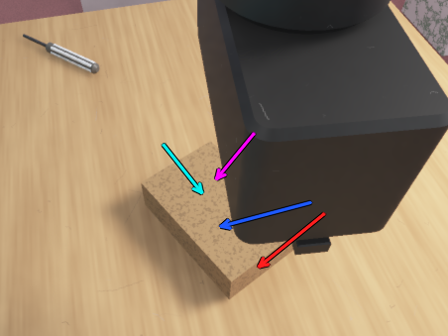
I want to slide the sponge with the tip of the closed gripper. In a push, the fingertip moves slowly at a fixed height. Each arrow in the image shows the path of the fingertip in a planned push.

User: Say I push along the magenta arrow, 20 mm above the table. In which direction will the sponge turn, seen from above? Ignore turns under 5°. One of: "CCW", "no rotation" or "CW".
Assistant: CCW
